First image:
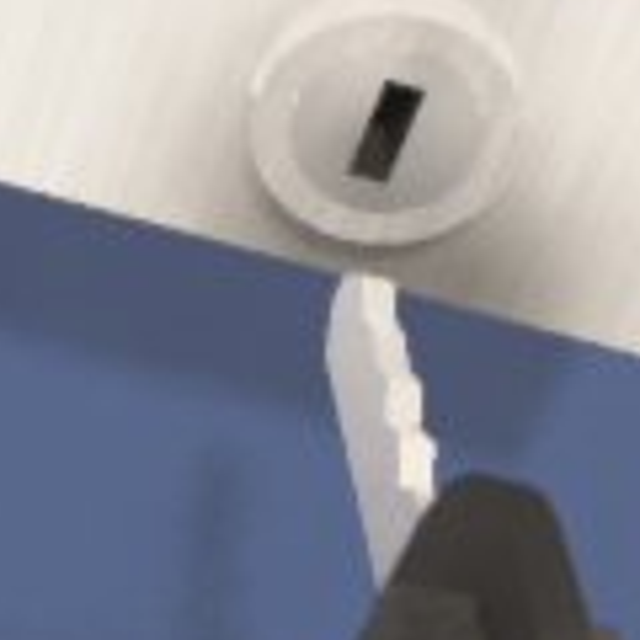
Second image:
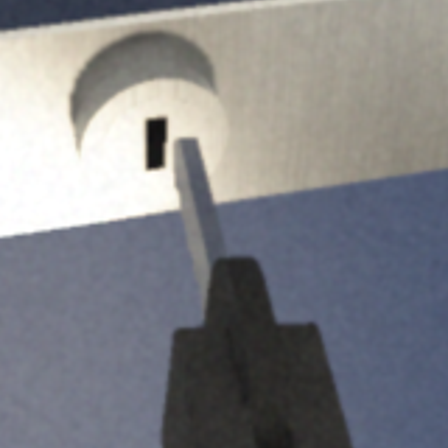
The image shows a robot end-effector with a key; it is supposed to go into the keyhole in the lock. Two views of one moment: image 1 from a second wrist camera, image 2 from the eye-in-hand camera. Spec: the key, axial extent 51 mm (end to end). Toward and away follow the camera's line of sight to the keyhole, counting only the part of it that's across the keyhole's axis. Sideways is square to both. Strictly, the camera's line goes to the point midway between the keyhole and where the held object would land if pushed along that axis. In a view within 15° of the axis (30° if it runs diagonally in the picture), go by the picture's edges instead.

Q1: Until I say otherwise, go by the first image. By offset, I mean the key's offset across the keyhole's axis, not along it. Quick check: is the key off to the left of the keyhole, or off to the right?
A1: It's off to the left.

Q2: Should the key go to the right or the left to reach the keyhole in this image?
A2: The right

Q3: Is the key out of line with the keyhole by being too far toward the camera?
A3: No

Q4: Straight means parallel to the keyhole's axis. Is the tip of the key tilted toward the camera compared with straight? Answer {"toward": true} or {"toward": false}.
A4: {"toward": true}

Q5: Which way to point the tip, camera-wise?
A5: Away from the camera.

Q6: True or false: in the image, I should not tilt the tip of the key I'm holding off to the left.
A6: True

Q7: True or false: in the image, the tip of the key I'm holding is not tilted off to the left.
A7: False
